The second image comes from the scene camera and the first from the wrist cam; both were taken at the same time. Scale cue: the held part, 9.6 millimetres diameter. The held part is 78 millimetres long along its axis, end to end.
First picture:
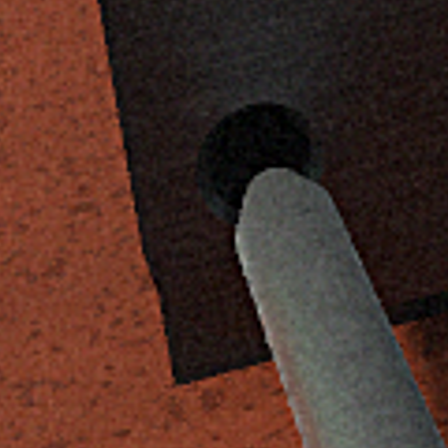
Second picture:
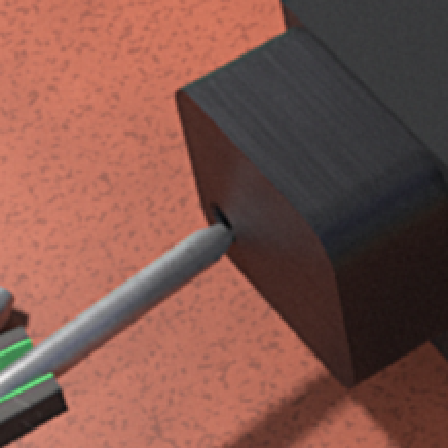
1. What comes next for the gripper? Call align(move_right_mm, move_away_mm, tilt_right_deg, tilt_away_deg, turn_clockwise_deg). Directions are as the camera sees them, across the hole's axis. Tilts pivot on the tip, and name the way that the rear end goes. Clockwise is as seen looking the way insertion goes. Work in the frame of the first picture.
align(-0.9, -3.2, -7, 0, 0)
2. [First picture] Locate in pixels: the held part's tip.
(274, 198)
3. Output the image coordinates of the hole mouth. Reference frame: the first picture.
(260, 165)
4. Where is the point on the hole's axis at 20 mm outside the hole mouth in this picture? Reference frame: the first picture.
(278, 290)
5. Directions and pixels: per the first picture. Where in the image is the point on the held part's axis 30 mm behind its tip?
(352, 393)
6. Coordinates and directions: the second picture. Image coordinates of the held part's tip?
(225, 233)
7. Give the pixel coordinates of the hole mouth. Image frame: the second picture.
(223, 222)
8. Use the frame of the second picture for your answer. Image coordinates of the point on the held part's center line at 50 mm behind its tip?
(63, 350)
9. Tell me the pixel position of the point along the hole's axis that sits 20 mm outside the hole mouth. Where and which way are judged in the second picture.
(154, 262)
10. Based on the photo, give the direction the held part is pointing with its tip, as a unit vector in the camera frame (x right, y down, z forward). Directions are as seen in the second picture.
[0.69, -0.54, 0.48]
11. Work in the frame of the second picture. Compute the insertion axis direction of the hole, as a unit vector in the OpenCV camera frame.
[0.77, -0.47, 0.42]
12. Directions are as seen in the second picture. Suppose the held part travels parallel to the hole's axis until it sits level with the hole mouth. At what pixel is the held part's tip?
(226, 232)
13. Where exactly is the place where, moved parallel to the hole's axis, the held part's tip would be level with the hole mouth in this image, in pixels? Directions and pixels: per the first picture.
(273, 195)
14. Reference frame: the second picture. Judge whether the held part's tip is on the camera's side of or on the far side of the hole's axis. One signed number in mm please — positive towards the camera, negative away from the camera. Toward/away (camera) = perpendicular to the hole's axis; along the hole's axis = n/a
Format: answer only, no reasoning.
-2.0
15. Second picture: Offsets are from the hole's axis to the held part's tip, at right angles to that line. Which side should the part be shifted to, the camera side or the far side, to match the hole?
The camera side, 2.0 mm.
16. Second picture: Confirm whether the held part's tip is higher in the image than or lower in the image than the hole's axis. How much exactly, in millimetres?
Lower, 2.6 mm
